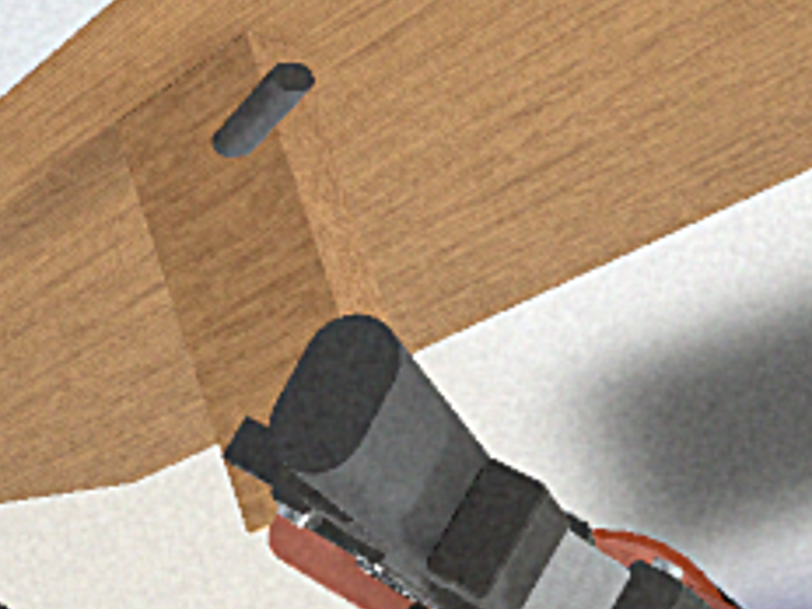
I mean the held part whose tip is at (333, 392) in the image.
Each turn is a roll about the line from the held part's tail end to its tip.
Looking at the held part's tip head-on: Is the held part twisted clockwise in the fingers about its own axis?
No
